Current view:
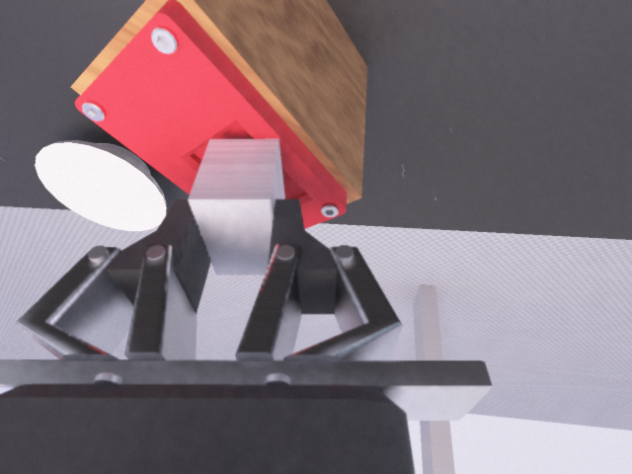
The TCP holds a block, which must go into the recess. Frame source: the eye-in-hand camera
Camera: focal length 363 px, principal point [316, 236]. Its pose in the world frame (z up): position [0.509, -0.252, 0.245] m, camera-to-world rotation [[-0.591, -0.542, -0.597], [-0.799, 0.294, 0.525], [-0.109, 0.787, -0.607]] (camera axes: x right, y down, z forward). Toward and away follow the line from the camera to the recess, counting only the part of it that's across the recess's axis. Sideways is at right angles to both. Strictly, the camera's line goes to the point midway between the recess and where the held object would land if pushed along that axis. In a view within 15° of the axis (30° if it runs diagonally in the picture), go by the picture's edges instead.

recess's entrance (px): [249, 179]
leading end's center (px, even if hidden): [252, 179]
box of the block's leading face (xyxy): [212, 139, 285, 213]
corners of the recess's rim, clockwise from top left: [187, 159], [236, 127], [307, 197], [259, 219]
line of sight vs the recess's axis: 46°
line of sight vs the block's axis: 40°
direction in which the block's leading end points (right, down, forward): [0.01, -0.74, 0.67]
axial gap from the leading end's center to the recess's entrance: 3 mm
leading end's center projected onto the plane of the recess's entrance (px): [253, 175]
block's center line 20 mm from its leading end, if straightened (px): [239, 220]
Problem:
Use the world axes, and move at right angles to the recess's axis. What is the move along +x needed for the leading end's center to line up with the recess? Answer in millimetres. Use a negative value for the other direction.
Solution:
-1
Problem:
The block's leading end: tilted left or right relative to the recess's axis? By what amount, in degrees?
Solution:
left, 4°
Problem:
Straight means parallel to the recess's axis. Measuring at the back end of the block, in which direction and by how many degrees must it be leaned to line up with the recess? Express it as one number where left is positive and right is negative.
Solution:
+4°
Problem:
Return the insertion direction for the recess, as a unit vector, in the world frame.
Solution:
[0.00, 0.00, -1.00]
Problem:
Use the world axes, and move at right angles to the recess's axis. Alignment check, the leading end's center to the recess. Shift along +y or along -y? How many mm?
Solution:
+y, 3 mm
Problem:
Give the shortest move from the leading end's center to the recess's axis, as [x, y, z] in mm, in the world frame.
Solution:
[-0.7, 3.0, 0.0]
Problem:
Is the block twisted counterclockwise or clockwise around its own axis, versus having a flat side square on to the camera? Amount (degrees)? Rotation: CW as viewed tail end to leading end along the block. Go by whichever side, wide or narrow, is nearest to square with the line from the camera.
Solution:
counterclockwise, 17°
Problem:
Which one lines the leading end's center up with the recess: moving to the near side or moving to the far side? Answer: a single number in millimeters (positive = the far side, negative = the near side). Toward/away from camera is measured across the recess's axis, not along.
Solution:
3
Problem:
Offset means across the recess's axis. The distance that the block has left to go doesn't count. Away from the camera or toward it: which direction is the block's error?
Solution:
Toward the camera.
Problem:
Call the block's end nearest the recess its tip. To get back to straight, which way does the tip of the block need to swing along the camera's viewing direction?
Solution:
Toward the camera
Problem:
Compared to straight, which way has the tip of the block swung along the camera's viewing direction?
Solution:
Away from the camera
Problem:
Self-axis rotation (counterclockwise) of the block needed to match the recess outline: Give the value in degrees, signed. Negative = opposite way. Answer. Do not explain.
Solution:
35
